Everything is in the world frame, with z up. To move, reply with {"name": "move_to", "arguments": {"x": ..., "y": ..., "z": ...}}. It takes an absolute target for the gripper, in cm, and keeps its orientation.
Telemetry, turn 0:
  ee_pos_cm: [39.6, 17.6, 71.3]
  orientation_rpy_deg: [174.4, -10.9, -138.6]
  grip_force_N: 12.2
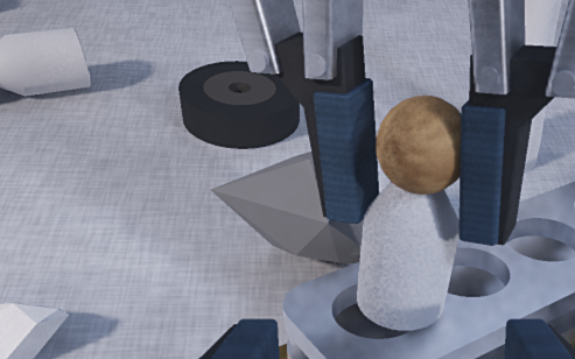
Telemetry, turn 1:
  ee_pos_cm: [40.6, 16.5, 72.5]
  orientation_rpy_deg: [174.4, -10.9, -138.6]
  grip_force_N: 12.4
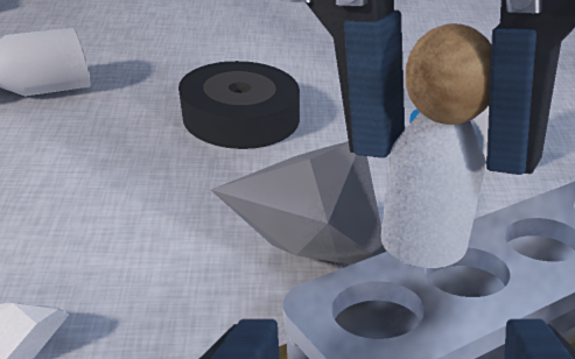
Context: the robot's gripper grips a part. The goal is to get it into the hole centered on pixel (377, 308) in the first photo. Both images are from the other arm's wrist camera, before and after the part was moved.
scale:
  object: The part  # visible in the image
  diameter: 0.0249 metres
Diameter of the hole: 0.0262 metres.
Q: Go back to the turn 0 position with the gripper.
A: {"name": "move_to", "arguments": {"x": 39.6, "y": 17.6, "z": 71.3}}

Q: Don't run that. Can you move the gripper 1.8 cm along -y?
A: {"name": "move_to", "arguments": {"x": 40.6, "y": 14.7, "z": 72.5}}
